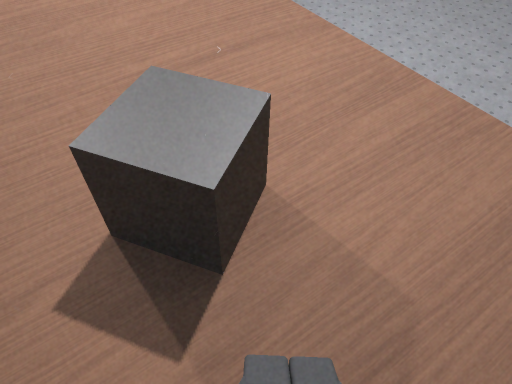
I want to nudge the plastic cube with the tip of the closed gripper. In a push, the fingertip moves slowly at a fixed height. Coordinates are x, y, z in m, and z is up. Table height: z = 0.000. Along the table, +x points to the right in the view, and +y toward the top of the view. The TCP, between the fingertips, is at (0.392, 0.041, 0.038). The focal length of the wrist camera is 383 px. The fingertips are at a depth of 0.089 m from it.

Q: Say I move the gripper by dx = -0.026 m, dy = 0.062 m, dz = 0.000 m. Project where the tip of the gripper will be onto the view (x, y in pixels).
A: (200, 175)

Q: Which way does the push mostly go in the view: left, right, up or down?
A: up

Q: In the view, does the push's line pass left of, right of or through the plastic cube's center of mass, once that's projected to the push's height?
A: Through it

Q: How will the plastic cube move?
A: It slides along with almost no turn.

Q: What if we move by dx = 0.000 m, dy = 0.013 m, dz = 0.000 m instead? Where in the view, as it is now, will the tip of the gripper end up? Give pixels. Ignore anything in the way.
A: (285, 318)

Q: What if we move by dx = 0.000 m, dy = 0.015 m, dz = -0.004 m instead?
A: (283, 316)

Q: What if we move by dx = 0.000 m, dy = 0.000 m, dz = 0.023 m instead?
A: (297, 336)
